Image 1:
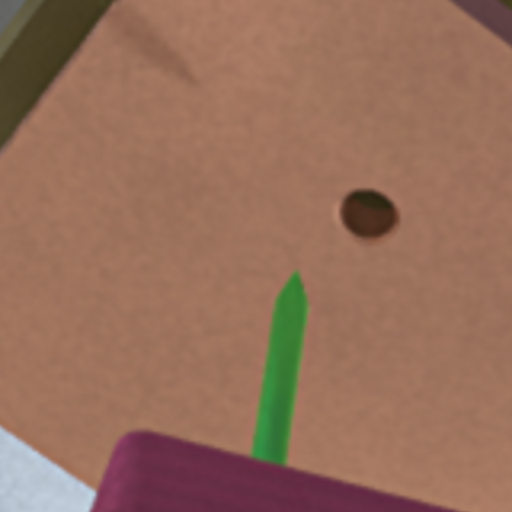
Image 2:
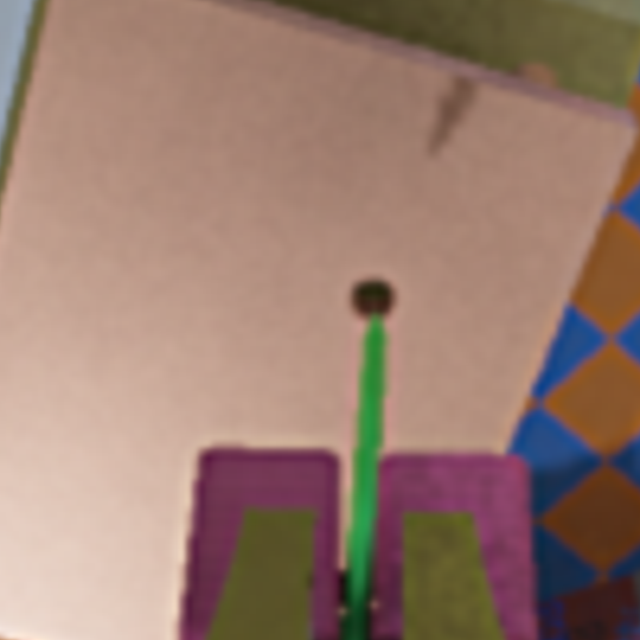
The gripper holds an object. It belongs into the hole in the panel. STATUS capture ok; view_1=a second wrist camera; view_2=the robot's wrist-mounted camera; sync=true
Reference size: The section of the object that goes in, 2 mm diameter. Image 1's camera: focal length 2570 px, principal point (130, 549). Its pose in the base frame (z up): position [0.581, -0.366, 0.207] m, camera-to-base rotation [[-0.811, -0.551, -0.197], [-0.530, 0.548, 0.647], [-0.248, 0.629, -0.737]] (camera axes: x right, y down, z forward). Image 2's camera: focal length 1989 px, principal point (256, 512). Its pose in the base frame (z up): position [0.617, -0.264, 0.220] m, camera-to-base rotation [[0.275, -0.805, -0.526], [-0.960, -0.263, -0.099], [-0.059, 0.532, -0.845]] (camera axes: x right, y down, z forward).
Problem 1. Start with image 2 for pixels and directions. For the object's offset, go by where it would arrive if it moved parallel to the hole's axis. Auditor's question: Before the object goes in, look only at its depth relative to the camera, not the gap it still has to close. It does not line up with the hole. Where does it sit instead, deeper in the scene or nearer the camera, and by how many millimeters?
Nearer the camera, 2.8 mm

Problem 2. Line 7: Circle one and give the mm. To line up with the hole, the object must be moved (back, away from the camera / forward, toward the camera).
Back, away from the camera, 2.8 mm

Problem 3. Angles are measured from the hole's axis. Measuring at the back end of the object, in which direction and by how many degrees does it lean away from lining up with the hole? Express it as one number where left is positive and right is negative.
+2°

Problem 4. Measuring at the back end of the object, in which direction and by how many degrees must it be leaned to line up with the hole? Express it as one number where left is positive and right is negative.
-2°

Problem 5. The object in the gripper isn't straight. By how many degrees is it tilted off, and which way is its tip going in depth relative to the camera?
7°, tip toward the camera

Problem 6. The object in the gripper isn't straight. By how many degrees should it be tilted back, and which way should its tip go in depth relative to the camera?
7°, tip away from the camera
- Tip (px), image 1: (296, 272)
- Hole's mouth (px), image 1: (366, 217)
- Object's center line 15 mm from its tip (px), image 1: (271, 443)
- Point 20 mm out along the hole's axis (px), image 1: (300, 412)
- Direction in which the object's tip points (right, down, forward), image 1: [0.14, -0.69, 0.71]
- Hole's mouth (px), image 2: (373, 300)
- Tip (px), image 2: (377, 316)
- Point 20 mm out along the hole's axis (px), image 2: (370, 424)
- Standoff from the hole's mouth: 8.5 mm
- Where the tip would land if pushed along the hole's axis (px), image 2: (378, 267)
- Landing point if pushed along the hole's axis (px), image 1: (324, 195)

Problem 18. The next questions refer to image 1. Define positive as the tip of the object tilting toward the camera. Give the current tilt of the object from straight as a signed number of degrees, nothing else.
2

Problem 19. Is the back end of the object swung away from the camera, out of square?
Yes
